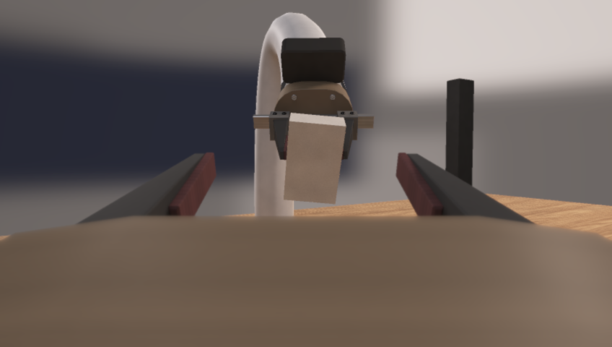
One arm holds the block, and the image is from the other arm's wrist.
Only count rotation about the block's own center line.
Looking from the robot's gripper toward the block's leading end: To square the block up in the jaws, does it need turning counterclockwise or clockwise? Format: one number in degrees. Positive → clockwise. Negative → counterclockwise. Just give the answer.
6
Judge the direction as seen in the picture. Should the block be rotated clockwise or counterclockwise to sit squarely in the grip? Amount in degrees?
Counterclockwise, 6°
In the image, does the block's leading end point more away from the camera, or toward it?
Toward
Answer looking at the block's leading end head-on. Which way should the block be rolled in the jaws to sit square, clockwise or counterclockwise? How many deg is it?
Counterclockwise, 6°
